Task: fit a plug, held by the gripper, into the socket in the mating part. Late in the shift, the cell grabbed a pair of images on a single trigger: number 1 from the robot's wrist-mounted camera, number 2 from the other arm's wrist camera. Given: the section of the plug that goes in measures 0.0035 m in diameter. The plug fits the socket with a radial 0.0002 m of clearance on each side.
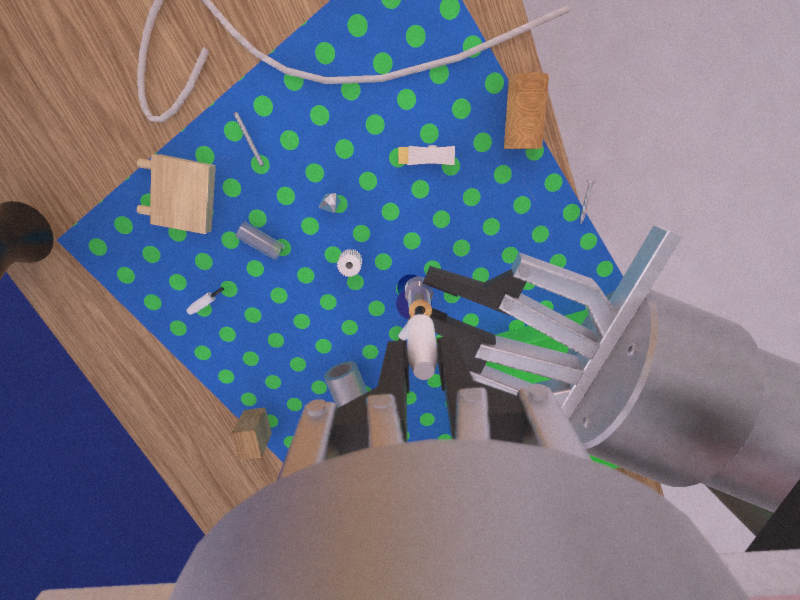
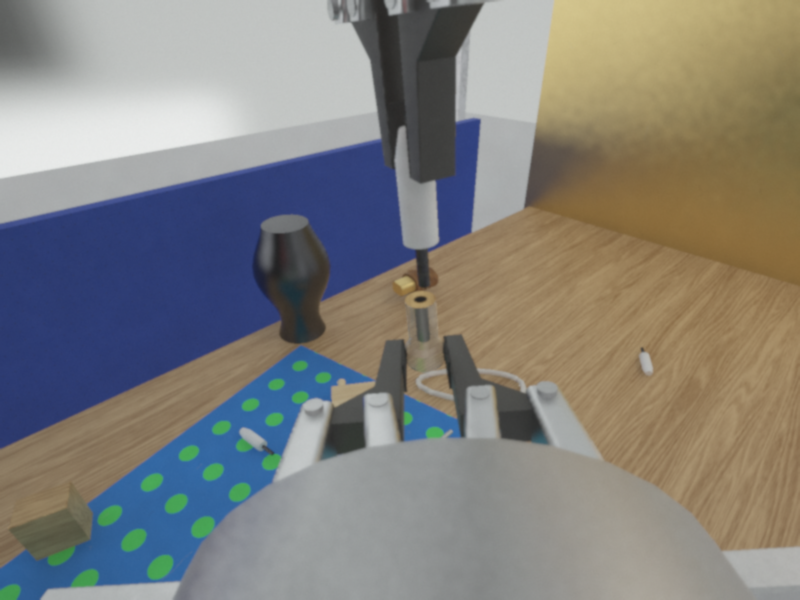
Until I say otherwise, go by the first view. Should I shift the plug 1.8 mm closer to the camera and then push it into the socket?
Not yet. That move goes the wrong way. Move the plug 1.8 mm farther from the camera. Then push it straight in.
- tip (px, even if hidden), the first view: (419, 310)
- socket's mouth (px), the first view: (420, 310)
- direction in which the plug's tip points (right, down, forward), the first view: [0.01, -0.39, 0.92]
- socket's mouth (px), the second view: (420, 299)
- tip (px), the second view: (424, 286)
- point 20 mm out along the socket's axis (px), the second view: (414, 235)
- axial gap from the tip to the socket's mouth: 3.5 mm
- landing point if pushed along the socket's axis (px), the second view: (425, 296)
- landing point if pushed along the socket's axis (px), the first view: (418, 306)
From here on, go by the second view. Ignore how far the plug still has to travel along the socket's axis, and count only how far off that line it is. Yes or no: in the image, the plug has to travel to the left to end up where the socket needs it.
Yes
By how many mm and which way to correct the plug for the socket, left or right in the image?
1.4 mm left
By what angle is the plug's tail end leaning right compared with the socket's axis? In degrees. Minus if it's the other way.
0
